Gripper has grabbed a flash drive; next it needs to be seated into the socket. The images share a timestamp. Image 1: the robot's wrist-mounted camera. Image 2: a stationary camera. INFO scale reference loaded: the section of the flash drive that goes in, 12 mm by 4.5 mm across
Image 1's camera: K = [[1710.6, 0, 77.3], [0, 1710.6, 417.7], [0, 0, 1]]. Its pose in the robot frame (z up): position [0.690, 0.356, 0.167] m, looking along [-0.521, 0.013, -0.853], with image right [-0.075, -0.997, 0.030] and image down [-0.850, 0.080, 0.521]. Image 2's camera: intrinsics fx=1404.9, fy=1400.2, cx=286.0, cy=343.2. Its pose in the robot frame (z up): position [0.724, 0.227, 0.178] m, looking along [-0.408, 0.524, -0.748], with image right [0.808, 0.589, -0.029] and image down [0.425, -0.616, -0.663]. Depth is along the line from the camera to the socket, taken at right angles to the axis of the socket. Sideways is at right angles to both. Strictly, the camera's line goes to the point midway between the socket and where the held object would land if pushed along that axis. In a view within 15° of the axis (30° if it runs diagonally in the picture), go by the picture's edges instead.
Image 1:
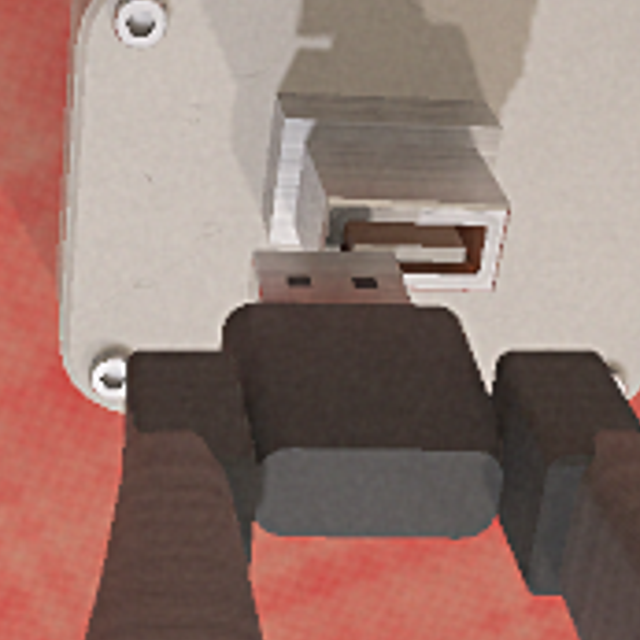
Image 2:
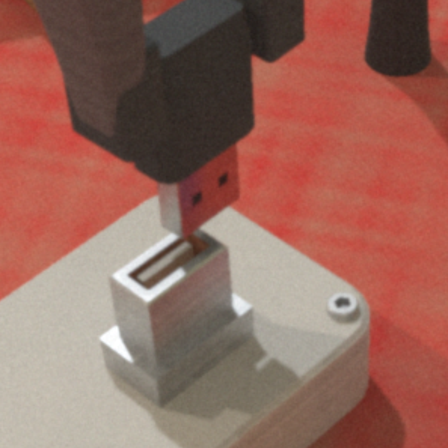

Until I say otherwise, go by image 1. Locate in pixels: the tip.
(320, 274)

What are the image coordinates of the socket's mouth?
(412, 248)

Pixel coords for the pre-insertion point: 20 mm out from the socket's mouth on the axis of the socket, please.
(465, 364)

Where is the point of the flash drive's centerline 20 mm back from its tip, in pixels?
(353, 400)

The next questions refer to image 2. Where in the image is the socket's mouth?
(168, 260)

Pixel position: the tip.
(201, 212)

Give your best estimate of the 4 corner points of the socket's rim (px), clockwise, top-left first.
(125, 275), (188, 230), (211, 245), (148, 291)

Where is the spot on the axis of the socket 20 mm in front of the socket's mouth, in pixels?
(154, 152)

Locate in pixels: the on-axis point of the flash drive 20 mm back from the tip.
(191, 99)

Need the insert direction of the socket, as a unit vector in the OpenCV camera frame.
[0.03, 0.66, 0.75]

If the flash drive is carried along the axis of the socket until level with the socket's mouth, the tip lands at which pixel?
(202, 226)

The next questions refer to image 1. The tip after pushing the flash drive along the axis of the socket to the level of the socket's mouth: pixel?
(315, 259)

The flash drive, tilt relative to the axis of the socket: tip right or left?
right

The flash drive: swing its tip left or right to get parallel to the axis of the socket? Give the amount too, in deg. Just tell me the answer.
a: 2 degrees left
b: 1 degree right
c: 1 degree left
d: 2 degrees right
a

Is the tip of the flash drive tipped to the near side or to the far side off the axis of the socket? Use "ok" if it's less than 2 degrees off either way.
ok

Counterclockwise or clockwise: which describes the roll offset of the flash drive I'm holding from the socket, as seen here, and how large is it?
Counterclockwise, 2°.

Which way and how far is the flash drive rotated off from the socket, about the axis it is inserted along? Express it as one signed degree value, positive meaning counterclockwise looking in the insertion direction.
+2°

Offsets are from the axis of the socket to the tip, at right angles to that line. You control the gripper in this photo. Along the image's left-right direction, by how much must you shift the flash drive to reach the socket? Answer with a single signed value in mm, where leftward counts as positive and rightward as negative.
-7.8 mm

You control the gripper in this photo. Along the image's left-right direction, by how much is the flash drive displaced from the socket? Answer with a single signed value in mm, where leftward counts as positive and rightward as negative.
+7.8 mm

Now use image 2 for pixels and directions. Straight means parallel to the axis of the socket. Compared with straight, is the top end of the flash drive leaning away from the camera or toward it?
Away
